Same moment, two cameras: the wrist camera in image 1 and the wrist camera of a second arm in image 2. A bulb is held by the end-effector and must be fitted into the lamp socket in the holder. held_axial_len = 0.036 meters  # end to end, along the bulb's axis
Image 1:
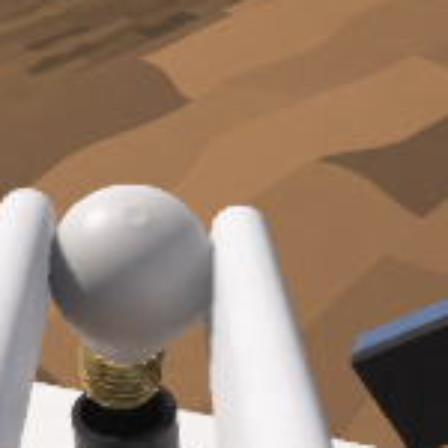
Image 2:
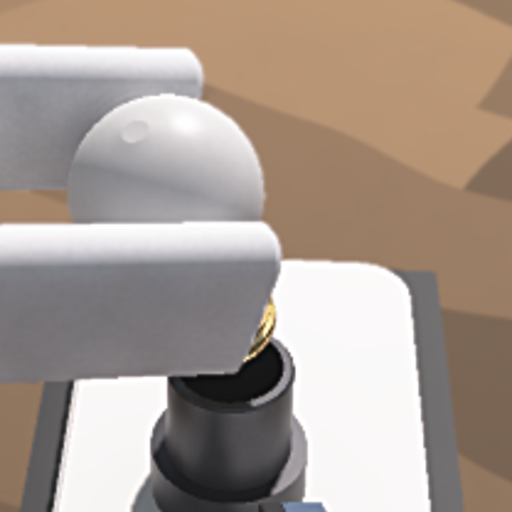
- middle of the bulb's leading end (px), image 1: (120, 374)
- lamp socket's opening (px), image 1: (123, 408)
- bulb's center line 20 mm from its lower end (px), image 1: (128, 292)
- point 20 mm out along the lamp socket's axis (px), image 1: (112, 293)
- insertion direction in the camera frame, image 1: [0.08, 0.88, 0.48]
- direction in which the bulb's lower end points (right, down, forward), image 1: [-0.05, 0.66, 0.75]
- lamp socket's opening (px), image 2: (230, 364)
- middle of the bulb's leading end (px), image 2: (229, 324)
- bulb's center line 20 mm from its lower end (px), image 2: (179, 222)
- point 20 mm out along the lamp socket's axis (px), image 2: (232, 232)
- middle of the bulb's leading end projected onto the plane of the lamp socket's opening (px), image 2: (229, 364)
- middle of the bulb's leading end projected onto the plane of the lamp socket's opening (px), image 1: (123, 409)
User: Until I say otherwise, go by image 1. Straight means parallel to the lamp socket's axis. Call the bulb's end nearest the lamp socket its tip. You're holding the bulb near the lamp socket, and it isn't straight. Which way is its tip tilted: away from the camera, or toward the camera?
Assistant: away
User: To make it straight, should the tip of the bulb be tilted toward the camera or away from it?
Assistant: The tip should be tilted 21° toward the camera.
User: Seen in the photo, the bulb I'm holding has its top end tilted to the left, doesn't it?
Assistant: No
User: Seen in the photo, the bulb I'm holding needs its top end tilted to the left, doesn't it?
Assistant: Yes
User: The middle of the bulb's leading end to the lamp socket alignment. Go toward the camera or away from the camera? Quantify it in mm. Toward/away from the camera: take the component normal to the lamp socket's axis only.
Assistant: 0.1 mm away
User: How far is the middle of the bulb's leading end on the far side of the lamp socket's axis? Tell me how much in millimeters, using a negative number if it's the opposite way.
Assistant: -0.1
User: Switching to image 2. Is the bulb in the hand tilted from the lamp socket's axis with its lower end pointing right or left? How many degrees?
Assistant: 16 degrees right
